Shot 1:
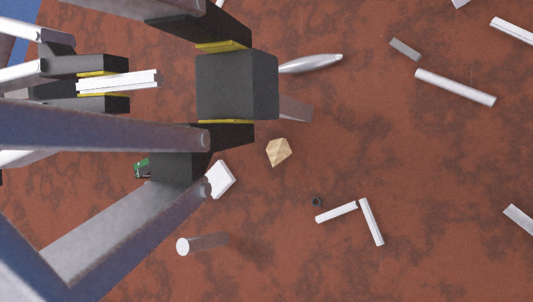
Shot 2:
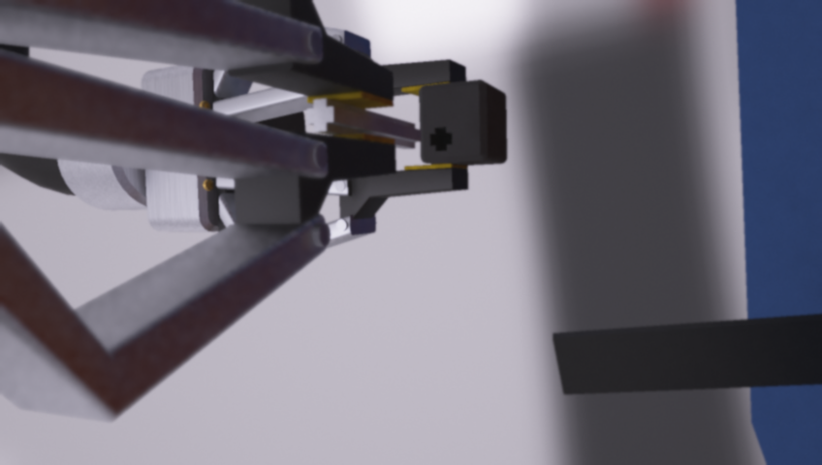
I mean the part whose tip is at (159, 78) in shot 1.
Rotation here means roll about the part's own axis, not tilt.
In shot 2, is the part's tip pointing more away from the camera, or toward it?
away

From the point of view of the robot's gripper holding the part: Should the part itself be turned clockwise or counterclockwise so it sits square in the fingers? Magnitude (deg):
counterclockwise, 0.6°

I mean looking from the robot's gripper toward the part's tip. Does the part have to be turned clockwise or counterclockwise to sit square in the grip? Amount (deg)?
counterclockwise, 0.6°

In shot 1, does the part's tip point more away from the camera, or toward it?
toward

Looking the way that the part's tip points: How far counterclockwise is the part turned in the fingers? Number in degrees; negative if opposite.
-0.6
